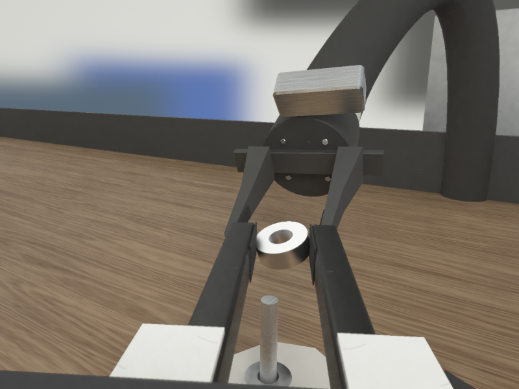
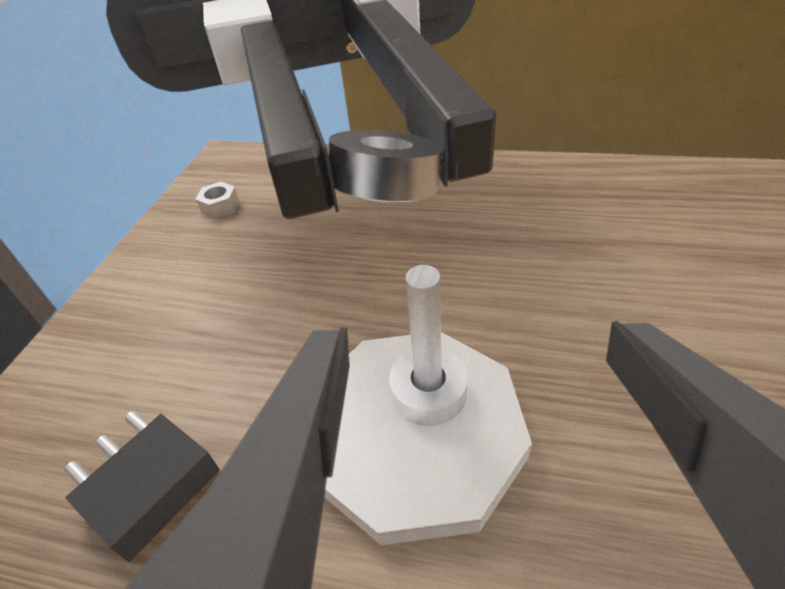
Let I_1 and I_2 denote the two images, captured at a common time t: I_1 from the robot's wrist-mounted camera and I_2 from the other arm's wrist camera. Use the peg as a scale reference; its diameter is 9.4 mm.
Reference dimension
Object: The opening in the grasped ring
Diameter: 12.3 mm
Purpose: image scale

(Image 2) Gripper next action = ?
Swing the grasped ring's rear end 10 degrees left and 16 degrees towards the camera, pivoting on its bottom. Move the grasped ring 8.3 mm right and 2.7 mm towards the camera. Then guide it straight on.
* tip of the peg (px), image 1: [269, 299]
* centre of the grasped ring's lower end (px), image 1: [284, 252]
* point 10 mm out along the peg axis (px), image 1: [269, 282]
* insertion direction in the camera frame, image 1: [-0.01, 0.97, 0.23]
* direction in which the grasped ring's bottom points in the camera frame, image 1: [0.24, 0.87, 0.42]
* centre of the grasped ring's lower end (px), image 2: [383, 184]
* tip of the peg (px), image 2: [422, 276]
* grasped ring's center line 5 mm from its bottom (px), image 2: [384, 163]
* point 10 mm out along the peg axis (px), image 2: [421, 248]
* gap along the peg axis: 29.2 mm
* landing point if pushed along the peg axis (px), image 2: [392, 272]
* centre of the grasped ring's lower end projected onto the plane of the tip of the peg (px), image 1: [283, 305]
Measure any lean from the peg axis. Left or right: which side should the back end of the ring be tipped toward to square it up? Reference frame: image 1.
Right
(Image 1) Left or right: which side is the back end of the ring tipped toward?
Left
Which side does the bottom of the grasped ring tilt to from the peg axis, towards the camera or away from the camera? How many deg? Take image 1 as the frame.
away, 13 degrees
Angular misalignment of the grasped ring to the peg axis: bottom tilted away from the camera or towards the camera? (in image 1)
away
